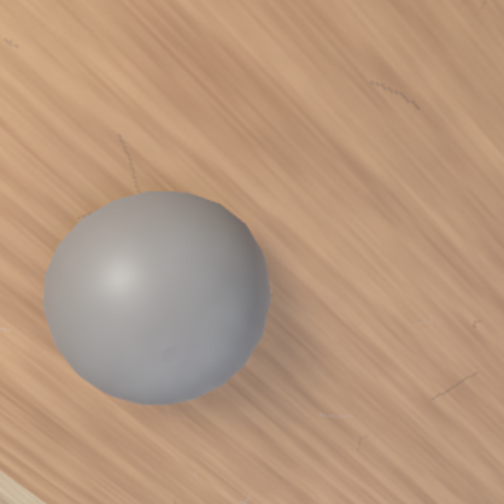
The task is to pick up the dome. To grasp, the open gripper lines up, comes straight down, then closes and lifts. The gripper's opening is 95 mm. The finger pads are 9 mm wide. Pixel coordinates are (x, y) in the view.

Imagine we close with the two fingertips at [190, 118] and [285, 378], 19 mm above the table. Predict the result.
A finger catches its edge, and pushes it aside.
